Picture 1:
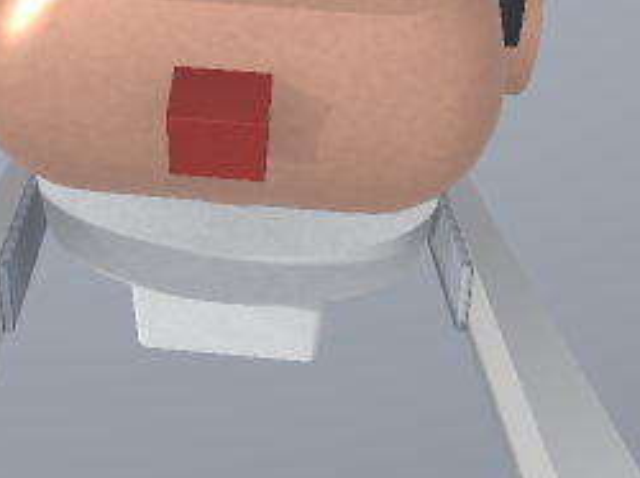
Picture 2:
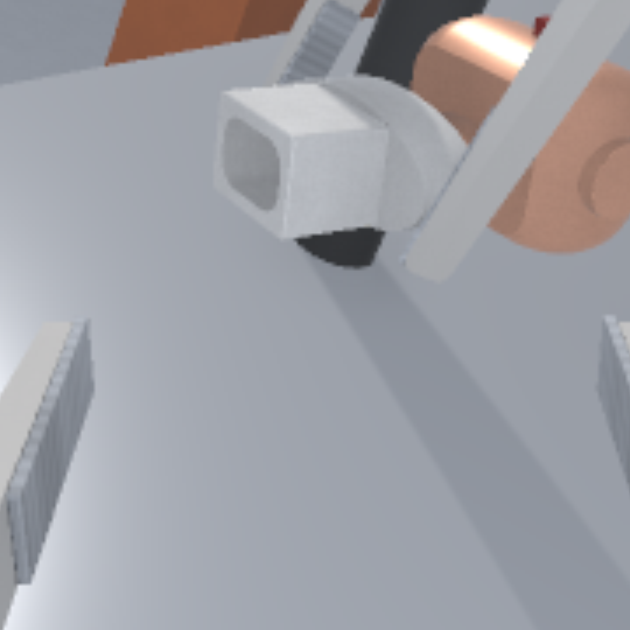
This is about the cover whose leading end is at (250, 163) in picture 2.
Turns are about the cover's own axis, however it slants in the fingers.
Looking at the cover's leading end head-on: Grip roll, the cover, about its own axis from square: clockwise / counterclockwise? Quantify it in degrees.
5 deg counterclockwise
